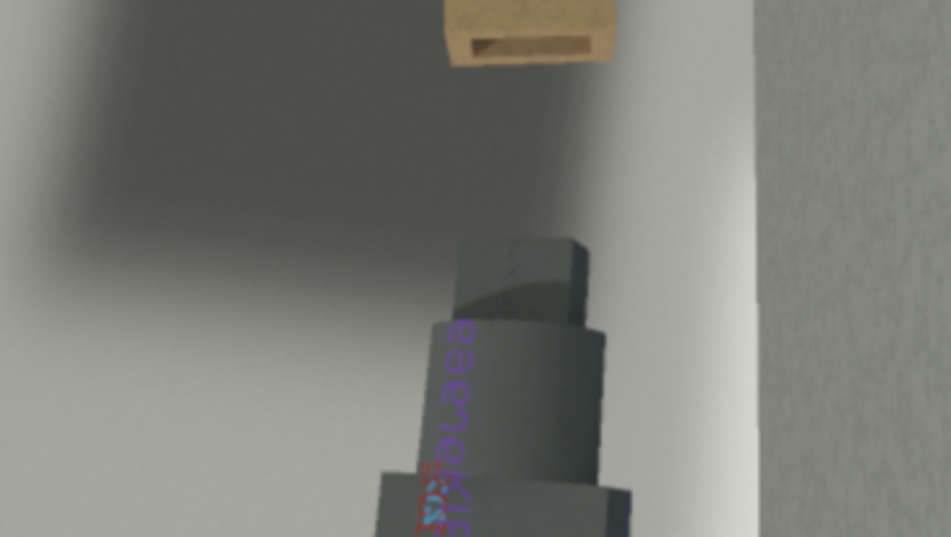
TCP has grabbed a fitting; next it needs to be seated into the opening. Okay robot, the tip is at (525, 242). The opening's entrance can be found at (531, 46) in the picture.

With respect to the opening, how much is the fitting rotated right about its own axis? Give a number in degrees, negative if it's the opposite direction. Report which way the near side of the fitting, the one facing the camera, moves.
-21

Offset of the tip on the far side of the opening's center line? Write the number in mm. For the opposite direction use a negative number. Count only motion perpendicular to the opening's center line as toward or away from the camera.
+5.5

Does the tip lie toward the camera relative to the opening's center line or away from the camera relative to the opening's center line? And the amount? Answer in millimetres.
away, 5.5 mm

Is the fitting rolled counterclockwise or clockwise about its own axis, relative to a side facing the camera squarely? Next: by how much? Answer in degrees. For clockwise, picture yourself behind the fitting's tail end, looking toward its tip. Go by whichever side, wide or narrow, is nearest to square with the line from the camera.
counterclockwise, 23°

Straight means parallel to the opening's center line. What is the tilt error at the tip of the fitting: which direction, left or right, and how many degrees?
Right, 6°

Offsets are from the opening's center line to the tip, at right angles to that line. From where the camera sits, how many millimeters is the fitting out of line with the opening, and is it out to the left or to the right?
1.3 mm, to the left

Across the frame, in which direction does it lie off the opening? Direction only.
left

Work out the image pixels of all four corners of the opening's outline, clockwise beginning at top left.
(469, 38), (593, 35), (591, 54), (472, 57)

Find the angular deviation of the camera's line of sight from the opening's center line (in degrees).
70°

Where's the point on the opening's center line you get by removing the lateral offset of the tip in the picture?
(537, 231)
